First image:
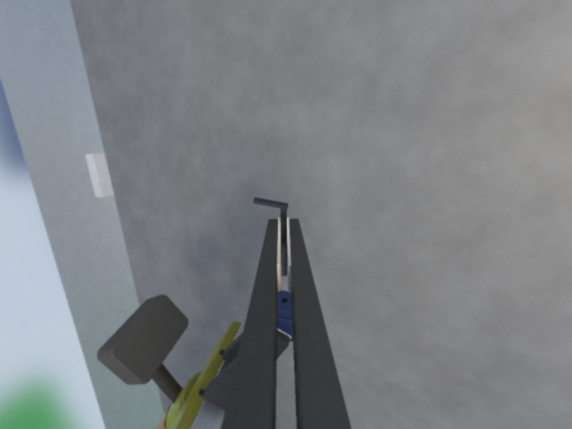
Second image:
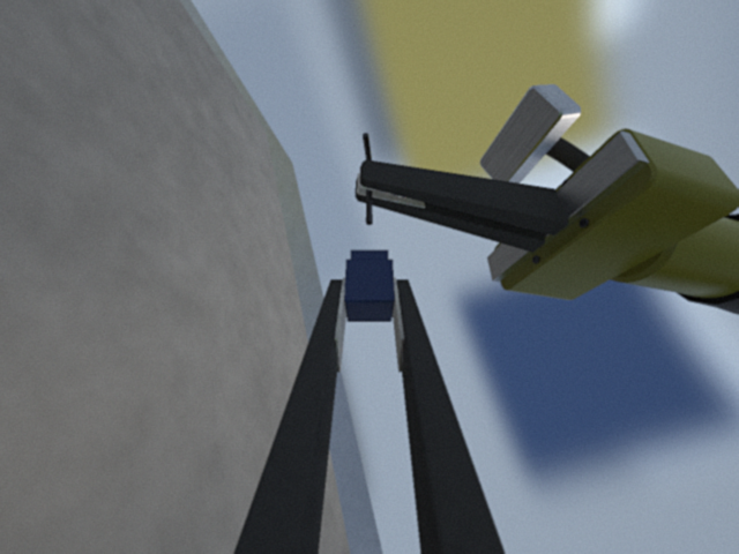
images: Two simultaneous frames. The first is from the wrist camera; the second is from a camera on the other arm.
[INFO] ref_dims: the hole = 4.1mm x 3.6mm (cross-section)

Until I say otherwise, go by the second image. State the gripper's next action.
Twist the grasped object 7 degrees counterclockwise, as seen from its rear end. Then push it straight in.
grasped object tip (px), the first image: x=284, y=274
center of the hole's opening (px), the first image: x=284, y=300
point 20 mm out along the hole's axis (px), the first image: x=284, y=274
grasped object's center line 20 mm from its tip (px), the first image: x=283, y=244
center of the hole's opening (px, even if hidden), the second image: x=369, y=260
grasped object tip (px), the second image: x=369, y=223
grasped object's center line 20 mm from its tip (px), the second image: x=369, y=191
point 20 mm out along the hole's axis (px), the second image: x=369, y=223
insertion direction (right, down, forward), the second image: [0.00, 0.86, -0.52]
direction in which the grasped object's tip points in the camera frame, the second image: [0.00, 0.86, -0.52]
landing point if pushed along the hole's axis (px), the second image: x=369, y=260
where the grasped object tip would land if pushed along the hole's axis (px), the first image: x=284, y=300
